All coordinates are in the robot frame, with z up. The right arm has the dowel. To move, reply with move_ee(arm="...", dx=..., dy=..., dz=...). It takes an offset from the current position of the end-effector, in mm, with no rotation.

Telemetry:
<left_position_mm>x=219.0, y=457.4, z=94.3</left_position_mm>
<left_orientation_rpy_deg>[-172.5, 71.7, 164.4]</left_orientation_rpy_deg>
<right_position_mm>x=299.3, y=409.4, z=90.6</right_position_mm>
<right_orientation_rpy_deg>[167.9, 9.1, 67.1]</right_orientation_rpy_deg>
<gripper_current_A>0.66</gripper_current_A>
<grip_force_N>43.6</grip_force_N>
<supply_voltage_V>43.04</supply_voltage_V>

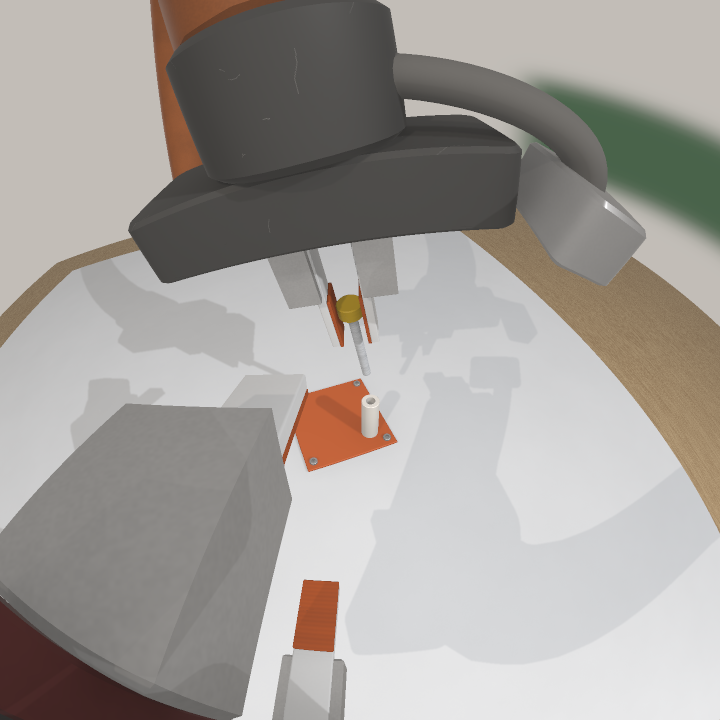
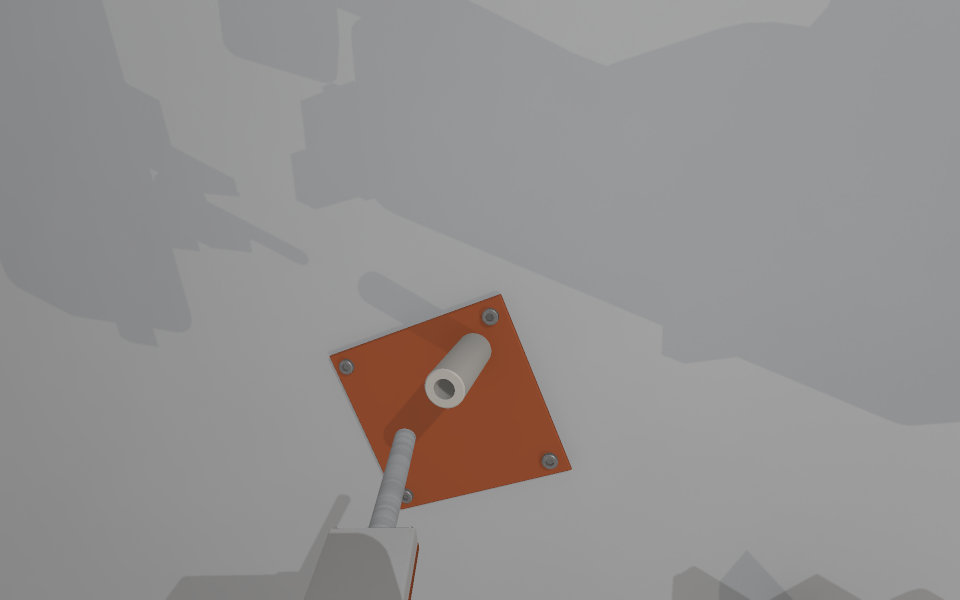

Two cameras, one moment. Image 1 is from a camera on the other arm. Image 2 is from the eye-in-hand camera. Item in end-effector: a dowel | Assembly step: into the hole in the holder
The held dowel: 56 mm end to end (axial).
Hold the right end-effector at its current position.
move_ee(arm="right", dx=0.0, dy=0.0, dz=0.0)
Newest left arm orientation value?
[-172.5, 71.7, 164.4]
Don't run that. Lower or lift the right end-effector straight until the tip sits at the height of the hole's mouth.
move_ee(arm="right", dx=0.0, dy=0.0, dz=-22.0)
